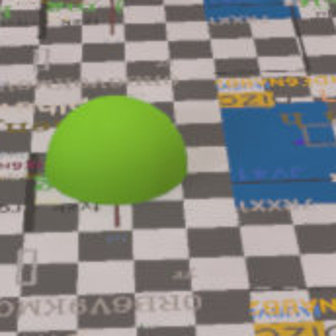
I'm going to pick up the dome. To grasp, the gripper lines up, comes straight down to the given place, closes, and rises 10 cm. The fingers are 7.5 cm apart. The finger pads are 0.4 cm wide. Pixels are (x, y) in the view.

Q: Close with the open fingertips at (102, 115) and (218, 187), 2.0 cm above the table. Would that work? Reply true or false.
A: false
